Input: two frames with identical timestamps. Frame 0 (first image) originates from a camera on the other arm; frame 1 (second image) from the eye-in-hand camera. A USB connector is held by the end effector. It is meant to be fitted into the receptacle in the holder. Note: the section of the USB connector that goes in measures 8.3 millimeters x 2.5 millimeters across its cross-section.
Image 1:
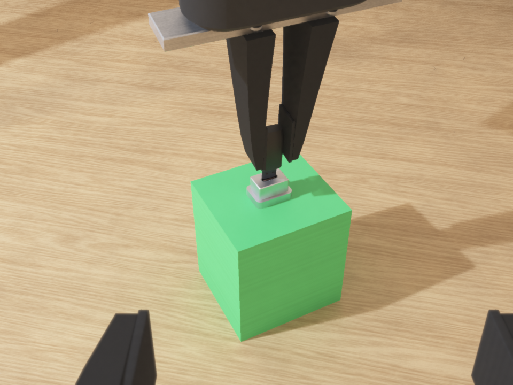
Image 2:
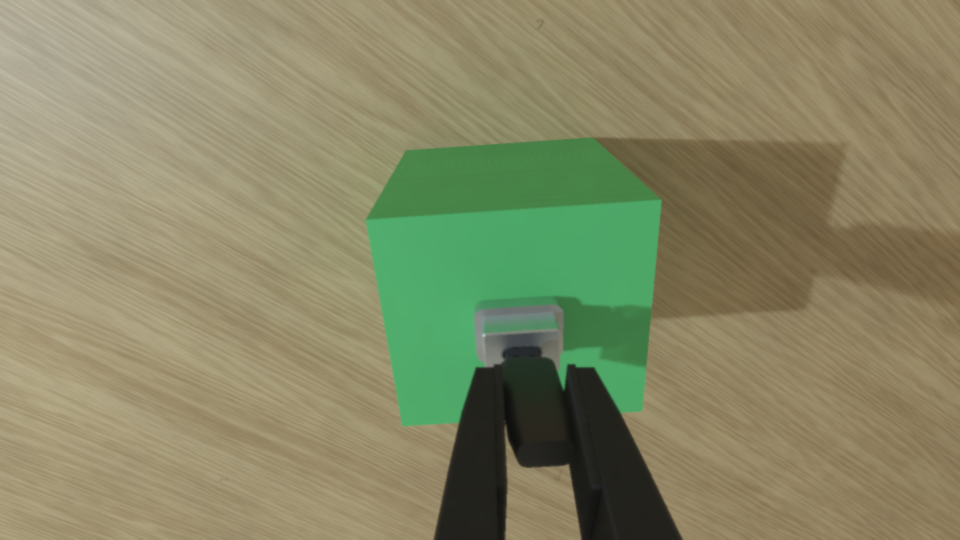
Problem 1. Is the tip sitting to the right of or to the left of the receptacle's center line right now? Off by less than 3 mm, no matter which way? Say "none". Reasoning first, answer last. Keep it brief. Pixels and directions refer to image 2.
Tip at (522,352), receptacle at (521,353)
Gap along the axis ≈ 0.4 mm
Pushed straight in, it lands at (522,351)
Its miss has a component of 0.4 px to the right
Scale that way ≈ 4.31 px/mm
Offset = 0.4 / 4.31 = 0.1 mm
Final answer: none

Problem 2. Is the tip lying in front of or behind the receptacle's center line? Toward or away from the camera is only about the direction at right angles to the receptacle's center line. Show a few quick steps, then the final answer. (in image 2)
Image 2: tip at (522,352), receptacle at (521,353)
Image 1: tip at (268,176), receptacle at (269,177)
Let g be the gap along the axis, d the offset away from image 2's camera, and s the offset to the right in image 2
s ≈ 0.1 mm
In image 2 it looks -0.4 mm out along the axis: 0.58 g + 0.81 d = -0.4
In image 1 it looks 0.7 mm out along the axis: 0.78 g - 0.53 d + 0.35 s = 0.7
Solving: g = 0.3 mm, d = -0.7 mm
Final answer: in front

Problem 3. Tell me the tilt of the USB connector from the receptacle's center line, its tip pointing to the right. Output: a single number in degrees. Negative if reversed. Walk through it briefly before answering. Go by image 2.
Tip at (522,352)
30 mm back along its center line: (545,450)
If it were straight, that would be at (536,450)
The difference has a component of 8.5 px to the right
At about 5.65 px/mm, that's 8.5 / 5.65 = 1.5 mm
Its rear end leans asin(1.5 / 30) = 3° that way, so its tip points to the left
Final answer: -3

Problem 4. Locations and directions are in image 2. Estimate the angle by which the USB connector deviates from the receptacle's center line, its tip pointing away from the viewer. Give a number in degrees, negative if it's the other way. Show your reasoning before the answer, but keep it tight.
Tip at (522,352)
30 mm back along its center line: (545,450)
If it were straight, that would be at (536,450)
The difference has a component of 1.5 px away from the viewer
At about 4.19 px/mm, that's 1.5 / 4.19 = 0.4 mm
Its rear end leans asin(0.4 / 30) = 1° that way, so its tip points toward the viewer
Final answer: -1

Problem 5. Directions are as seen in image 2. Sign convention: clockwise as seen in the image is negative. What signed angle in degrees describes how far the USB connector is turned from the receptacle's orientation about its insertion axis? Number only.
-4

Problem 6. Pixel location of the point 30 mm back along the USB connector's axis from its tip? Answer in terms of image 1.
(272,129)

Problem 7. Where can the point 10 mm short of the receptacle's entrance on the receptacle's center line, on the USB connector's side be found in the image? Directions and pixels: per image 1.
(269,163)

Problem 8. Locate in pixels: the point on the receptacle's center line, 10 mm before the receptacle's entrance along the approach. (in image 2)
(525,380)

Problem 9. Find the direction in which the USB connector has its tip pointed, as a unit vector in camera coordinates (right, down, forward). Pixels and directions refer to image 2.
[-0.07, -0.43, 0.90]

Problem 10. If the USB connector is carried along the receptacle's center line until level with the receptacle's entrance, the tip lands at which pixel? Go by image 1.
(268,177)
